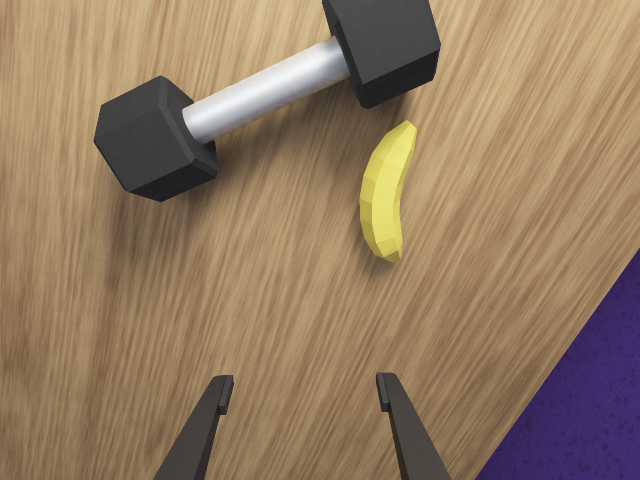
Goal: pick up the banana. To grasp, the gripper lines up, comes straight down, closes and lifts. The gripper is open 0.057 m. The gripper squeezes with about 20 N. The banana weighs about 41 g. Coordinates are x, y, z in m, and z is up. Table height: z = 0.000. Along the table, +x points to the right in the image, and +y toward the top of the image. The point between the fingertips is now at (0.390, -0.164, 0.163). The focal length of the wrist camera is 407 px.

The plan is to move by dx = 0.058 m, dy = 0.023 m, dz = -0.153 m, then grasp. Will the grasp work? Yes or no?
Yes

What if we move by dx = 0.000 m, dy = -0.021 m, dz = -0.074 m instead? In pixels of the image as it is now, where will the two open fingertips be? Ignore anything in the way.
(259, 318) and (356, 317)

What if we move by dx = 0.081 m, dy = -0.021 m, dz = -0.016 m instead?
(421, 389) and (544, 387)

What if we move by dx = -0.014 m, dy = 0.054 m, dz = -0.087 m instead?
(228, 189) and (333, 188)

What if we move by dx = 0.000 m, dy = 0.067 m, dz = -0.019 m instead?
(228, 205) and (378, 203)
